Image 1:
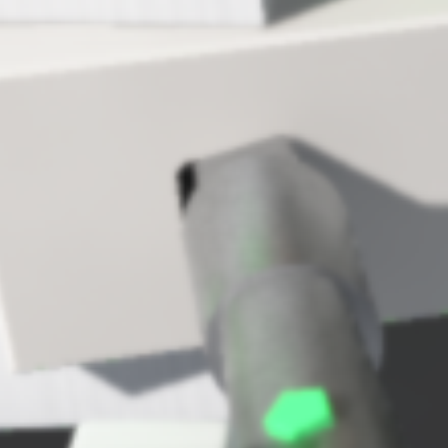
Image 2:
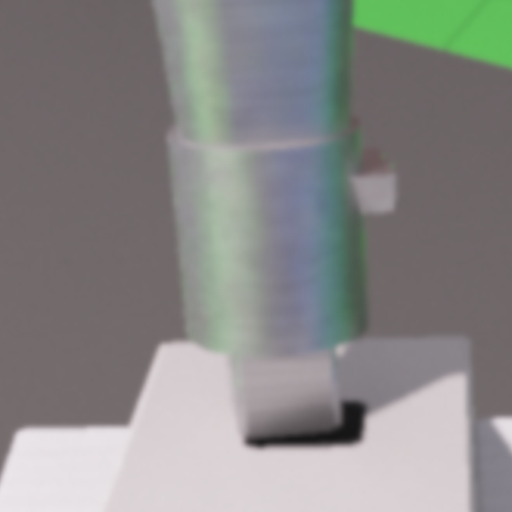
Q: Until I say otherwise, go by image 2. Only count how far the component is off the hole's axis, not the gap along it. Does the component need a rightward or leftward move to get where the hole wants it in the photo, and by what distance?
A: Rightward, 1.6 mm
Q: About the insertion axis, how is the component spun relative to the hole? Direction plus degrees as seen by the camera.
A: CCW 11°
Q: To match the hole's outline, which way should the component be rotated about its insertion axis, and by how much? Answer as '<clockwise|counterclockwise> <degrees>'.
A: clockwise 11
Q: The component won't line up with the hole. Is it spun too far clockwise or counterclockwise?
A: It's spun 11° too far counterclockwise.
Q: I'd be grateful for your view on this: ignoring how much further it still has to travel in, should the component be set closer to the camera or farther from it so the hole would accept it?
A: closer
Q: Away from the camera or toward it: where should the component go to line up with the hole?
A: Toward it
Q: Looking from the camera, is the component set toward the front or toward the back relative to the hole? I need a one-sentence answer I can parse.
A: It is set toward the back.
